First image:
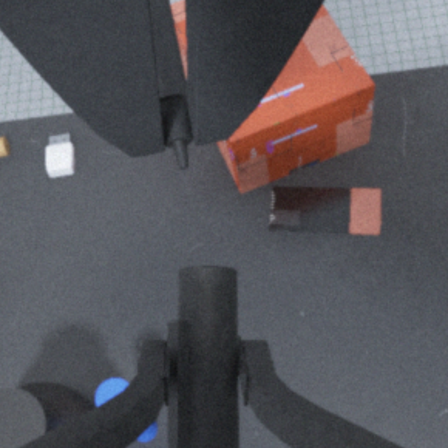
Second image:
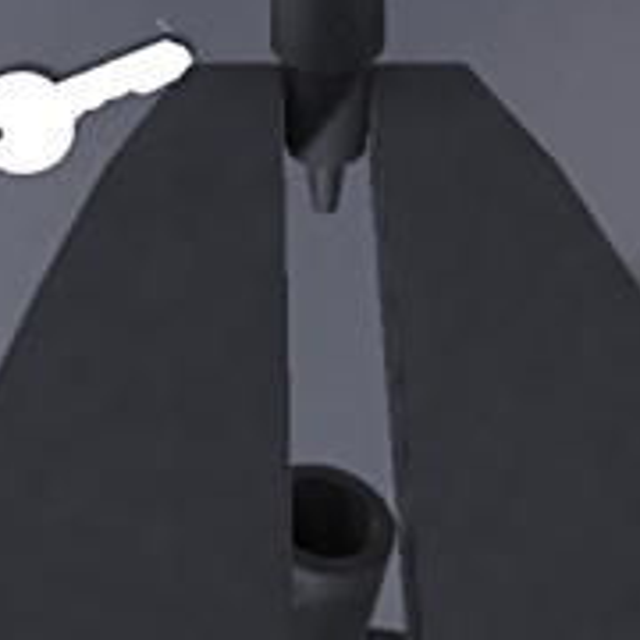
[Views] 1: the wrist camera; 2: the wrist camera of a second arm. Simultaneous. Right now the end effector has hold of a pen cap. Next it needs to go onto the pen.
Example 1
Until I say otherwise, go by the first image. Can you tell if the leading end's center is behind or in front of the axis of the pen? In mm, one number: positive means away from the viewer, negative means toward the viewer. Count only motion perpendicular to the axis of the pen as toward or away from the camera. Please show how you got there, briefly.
The first image: leading end at (207, 269), pen at (184, 168)
The second image: leading end at (324, 516), pen at (324, 206)
Let g be the gap along the axis, d the offset away from the first image's camera, and s the offset to the right in the first image
s ≈ 0.5 mm
In the first image it looks 21.2 mm out along the axis: 0.96 g + 0.29 d = 21.2
In the second image it looks 24.9 mm out along the axis: 0.8 g - 0.6 d + 0.01 s = 24.9
Solving: g = 24.7 mm, d = -8.6 mm
So: -8.6
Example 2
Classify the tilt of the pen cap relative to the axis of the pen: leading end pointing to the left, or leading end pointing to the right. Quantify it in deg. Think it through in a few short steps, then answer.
Leading end at (207, 269)
30 mm back along its center line: (208, 419)
If it were straight, that would be at (237, 416)
The difference has a component of 29.3 px to the left
At about 5.05 px/mm, that's 29.3 / 5.05 = 5.8 mm
Its rear end leans asin(5.8 / 30) = 11° that way, so its leading end points to the right
So: right, 11°
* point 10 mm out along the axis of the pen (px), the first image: (193, 211)
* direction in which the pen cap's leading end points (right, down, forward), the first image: [0.00, -0.99, 0.15]
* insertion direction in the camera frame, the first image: [-0.19, -0.97, 0.16]
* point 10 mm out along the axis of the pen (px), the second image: (323, 304)
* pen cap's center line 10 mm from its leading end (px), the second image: (299, 603)
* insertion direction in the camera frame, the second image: [0.00, -0.90, -0.44]
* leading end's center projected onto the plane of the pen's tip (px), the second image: (328, 275)
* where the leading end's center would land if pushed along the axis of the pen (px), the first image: (184, 156)
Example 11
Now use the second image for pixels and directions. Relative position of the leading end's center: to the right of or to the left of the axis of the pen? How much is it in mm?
right, 0.3 mm
